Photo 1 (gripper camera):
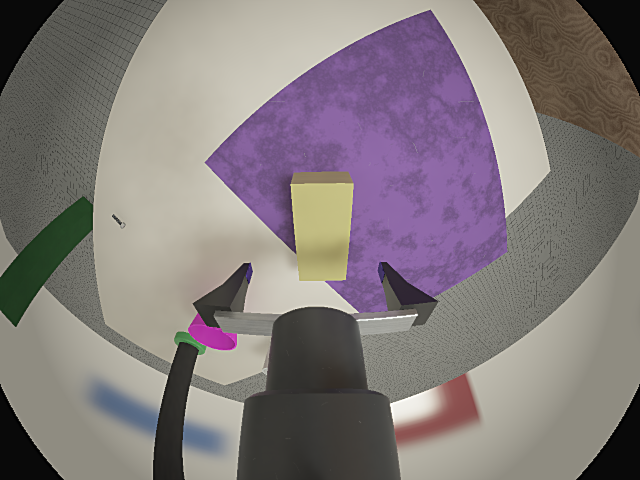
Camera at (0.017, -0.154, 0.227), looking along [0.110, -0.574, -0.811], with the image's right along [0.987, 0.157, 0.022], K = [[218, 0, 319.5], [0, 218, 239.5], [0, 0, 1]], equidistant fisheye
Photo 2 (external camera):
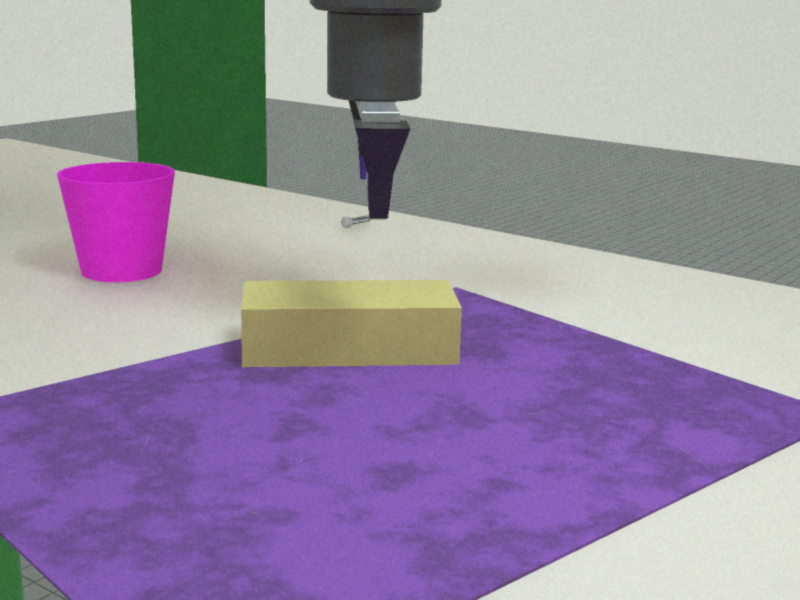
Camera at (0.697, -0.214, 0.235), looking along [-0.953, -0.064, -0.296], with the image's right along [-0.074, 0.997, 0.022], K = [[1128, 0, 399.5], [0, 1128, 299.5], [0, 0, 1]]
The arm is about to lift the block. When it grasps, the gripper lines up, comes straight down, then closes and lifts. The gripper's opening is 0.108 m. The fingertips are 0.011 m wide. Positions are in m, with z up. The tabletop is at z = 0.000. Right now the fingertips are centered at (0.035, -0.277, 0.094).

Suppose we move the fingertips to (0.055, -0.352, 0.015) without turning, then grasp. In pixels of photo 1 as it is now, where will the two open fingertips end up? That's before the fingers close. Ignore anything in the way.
(281, 269) and (361, 268)

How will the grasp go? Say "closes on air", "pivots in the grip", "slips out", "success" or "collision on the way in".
success

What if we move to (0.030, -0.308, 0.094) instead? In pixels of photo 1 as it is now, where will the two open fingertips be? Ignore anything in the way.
(248, 289) and (362, 289)

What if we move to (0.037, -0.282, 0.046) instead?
(264, 239) and (367, 239)

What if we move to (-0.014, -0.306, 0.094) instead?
(205, 282) and (316, 285)

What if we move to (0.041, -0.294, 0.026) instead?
(270, 237) and (364, 237)

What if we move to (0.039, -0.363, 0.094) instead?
(259, 321) and (355, 321)

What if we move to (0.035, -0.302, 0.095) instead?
(252, 287) and (369, 286)

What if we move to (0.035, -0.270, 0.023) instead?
(266, 218) and (365, 217)

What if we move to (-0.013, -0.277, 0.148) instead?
(176, 307) and (325, 316)
